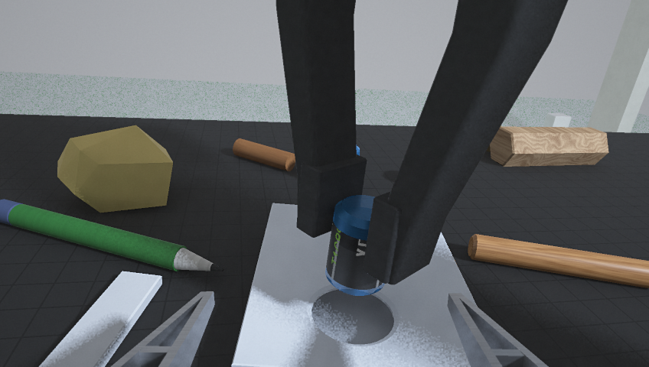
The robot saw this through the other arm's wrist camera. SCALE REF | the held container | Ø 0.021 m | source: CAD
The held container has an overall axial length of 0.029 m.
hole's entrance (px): [353, 311]
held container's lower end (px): [354, 279]
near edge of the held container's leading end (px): [352, 295]
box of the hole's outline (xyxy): [312, 285, 394, 342]
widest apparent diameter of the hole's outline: 83 px
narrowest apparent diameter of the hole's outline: 56 px
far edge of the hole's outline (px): [356, 286]
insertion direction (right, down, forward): [-0.09, 0.91, 0.41]
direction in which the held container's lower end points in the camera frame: [-0.12, 0.89, 0.43]
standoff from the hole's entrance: 11 mm
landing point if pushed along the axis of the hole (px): [351, 304]
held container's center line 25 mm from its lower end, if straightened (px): [363, 216]

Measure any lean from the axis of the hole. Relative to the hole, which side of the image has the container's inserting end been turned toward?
Left

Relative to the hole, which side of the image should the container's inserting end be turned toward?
Right

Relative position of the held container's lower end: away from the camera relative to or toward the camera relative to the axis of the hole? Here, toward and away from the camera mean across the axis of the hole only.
away

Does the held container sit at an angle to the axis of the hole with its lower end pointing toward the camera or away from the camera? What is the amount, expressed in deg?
away, 1°
